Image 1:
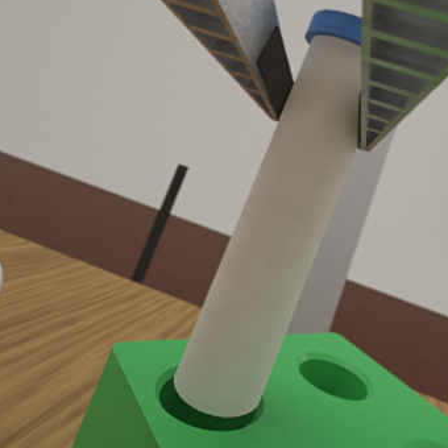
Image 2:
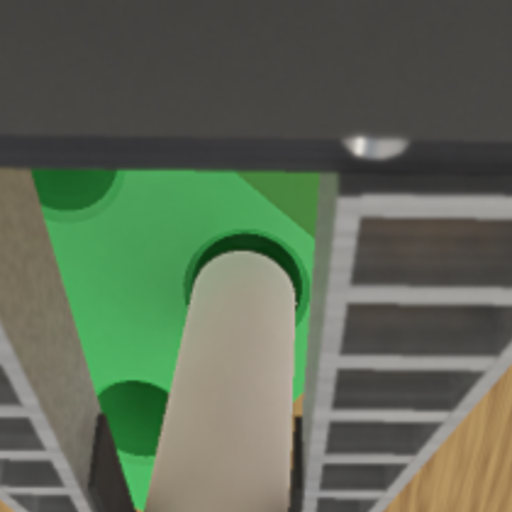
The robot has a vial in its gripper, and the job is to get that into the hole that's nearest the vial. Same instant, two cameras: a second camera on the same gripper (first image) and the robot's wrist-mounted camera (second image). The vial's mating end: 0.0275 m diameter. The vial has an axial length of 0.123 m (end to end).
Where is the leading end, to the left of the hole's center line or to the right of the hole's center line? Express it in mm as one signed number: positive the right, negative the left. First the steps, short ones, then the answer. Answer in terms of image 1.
Leading end at (217, 388), hole at (212, 392)
Gap along the axis ≈ 0.7 mm
Pushed straight in, it lands at (216, 390)
Its miss has a component of 3.8 px to the right
Scale that way ≈ 3.26 px/mm
Offset = 3.8 / 3.26 = 1.2 mm
Final answer: 1.2
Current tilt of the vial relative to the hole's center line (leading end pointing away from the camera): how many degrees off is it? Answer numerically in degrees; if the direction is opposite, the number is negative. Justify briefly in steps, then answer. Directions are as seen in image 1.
If it were straight, the vial would be seen about 62° from end-on
It's seen about 60° from end-on
Its tail end leans 62 - 60 = 2° nearer to the camera, so its leading end points further from the camera
Final answer: 2
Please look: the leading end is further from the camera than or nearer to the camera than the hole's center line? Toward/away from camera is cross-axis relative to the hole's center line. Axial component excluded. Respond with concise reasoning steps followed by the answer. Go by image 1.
Image 1: leading end at (217, 388), hole at (212, 392)
Image 2: leading end at (244, 300), hole at (246, 292)
Let g be the gap along the axis, d the offset away from image 1's camera, and s the offset to the right in image 1
s ≈ 1.2 mm
In image 1 it looks 1.4 mm out along the axis: 0.88 g + 0.48 d = 1.4
In image 2 it looks 2.1 mm out along the axis: 0.48 g + 0.84 d + 0.26 s = 2.1
Solving: g = 0.6 mm, d = 1.8 mm
Final answer: Further
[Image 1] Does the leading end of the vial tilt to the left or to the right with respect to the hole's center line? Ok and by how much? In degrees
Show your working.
Leading end at (217, 388)
50 mm back along its center line: (278, 235)
If it were straight, that would be at (274, 233)
The difference has a component of 4.2 px to the right
At about 3.06 px/mm, that's 4.2 / 3.06 = 1.4 mm
Its tail end leans asin(1.4 / 50) = 2° that way, so its leading end points to the left
Final answer: 2° left
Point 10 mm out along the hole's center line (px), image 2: (245, 313)
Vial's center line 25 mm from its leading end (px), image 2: (237, 352)
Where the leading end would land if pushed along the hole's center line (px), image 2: (244, 299)
